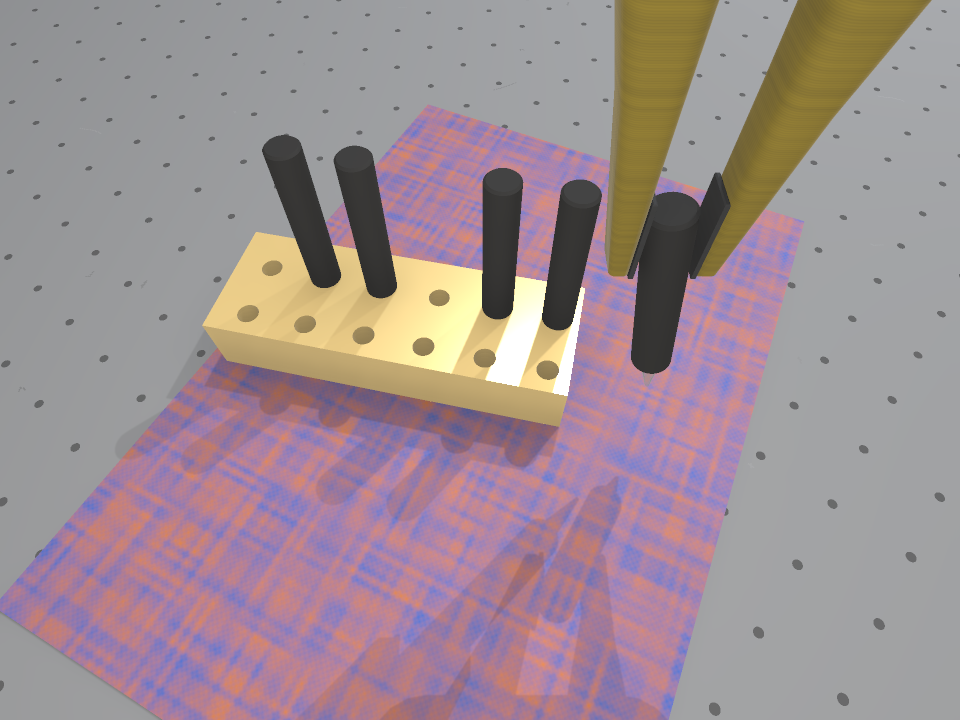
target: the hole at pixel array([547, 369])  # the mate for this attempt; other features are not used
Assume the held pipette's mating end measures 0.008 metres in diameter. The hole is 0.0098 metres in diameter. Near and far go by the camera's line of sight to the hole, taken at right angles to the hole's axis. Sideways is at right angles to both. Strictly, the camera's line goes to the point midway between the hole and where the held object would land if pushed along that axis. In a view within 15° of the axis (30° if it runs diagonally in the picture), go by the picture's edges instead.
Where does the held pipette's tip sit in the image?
[646, 384]

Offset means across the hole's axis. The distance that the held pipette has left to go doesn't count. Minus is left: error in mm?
40.1 mm

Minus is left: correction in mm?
-40.1 mm

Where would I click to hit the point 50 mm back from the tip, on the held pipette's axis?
[657, 310]

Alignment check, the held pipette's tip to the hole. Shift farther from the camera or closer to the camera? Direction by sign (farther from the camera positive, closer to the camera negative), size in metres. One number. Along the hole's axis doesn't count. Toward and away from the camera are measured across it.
0.0004

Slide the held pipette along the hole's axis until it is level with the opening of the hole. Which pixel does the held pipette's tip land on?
[638, 401]

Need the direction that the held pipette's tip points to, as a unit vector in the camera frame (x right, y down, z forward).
[0.17, 0.52, 0.84]

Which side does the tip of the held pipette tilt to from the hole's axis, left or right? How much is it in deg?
Right, 9.1 deg

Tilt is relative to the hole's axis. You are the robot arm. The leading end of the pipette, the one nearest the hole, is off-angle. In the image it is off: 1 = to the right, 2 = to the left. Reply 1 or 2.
1

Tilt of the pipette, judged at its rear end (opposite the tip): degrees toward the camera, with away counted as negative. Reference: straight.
3.6°

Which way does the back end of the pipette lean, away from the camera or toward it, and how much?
Toward the camera, 3.6 degrees.

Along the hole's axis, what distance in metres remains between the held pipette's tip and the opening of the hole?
0.0139 m

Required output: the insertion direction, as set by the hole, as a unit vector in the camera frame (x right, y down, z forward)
[0.00, 0.53, 0.85]

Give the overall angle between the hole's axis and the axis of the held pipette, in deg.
9.8 deg
